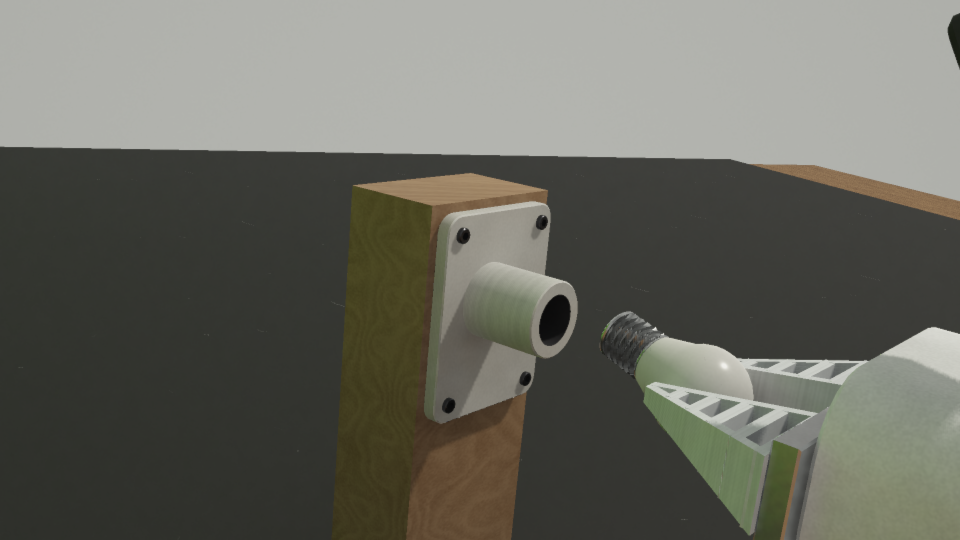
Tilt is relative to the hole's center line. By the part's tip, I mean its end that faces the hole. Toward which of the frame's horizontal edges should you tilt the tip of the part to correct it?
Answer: Toward the bottom edge
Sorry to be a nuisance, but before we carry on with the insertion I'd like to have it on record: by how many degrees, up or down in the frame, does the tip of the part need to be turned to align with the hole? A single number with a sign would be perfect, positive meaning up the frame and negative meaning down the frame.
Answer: -17°
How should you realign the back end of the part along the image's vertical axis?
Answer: Tilt it up
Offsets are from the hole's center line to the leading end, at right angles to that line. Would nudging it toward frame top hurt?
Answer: Yes
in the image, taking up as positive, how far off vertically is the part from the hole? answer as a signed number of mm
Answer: +1.8 mm
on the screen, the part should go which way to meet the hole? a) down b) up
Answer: a
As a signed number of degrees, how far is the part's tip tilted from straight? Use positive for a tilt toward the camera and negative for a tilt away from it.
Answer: -4°
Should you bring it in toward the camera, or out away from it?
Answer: In toward the camera
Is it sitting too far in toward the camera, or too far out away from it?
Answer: Too far out away from it
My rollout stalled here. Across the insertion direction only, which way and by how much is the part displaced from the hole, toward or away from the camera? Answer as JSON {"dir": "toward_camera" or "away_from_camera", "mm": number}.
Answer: {"dir": "away_from_camera", "mm": 2.9}
